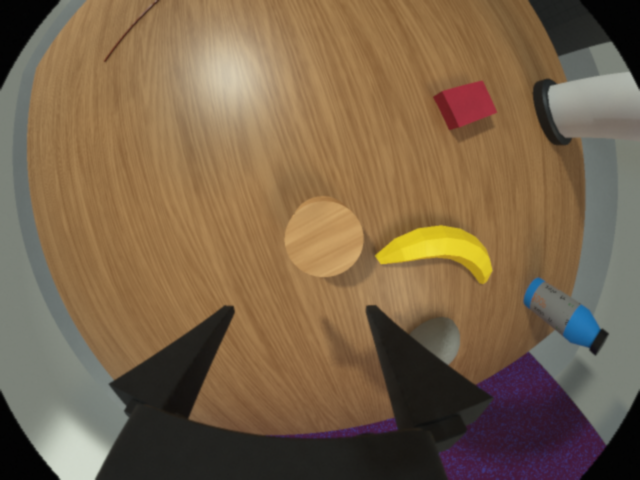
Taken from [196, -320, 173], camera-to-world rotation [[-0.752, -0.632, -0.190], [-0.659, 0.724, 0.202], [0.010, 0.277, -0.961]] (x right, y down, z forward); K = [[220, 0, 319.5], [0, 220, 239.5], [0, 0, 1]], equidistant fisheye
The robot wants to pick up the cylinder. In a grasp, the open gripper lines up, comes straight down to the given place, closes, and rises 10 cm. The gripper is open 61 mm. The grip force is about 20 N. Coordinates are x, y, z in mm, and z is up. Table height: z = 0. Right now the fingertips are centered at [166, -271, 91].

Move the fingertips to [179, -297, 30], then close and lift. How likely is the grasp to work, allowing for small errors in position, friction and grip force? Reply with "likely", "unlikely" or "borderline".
borderline

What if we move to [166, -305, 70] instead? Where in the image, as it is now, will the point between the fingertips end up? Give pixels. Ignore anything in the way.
[345, 242]

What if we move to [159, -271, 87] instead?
[310, 314]

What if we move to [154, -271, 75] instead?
[317, 305]

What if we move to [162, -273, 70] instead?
[308, 290]
